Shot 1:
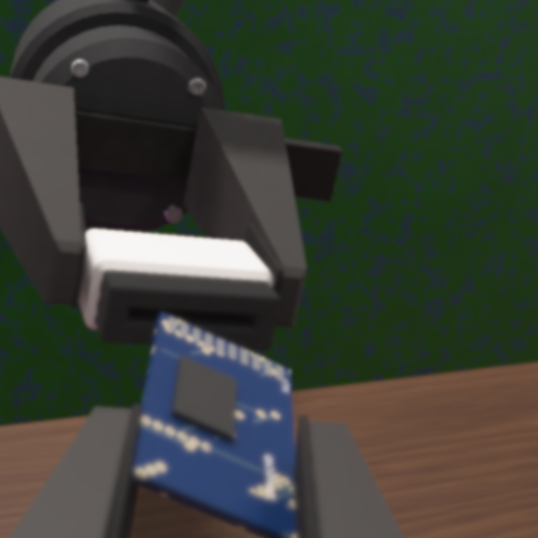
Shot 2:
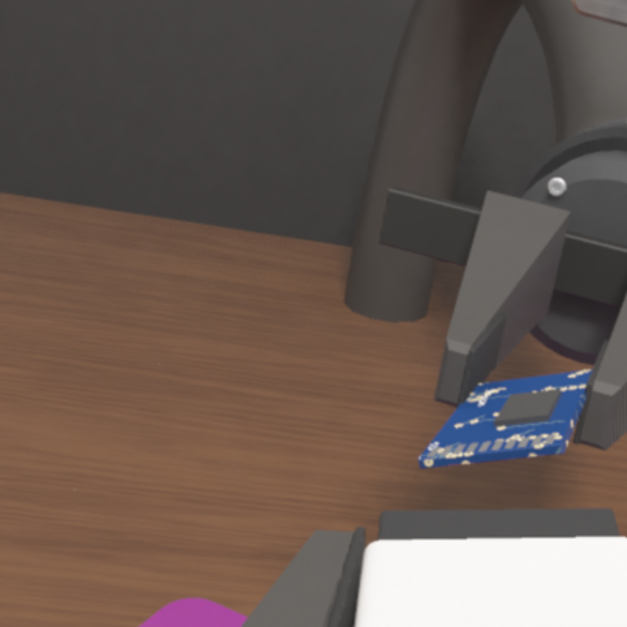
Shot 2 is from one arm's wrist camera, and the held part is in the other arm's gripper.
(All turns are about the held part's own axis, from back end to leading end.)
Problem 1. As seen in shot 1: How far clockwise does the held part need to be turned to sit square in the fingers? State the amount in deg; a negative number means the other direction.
-24

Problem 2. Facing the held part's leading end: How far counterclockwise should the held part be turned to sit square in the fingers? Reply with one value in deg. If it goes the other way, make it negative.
-24
